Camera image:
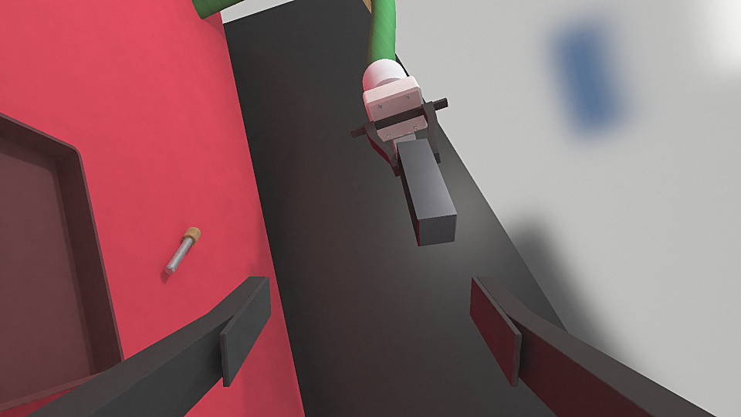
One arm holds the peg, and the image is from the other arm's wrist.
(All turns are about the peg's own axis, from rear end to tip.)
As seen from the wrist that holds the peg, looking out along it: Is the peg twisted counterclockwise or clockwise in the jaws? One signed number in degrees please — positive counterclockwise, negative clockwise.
11
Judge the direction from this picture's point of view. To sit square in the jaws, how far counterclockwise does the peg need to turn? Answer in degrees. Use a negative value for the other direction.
11
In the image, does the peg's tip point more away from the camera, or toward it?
Toward
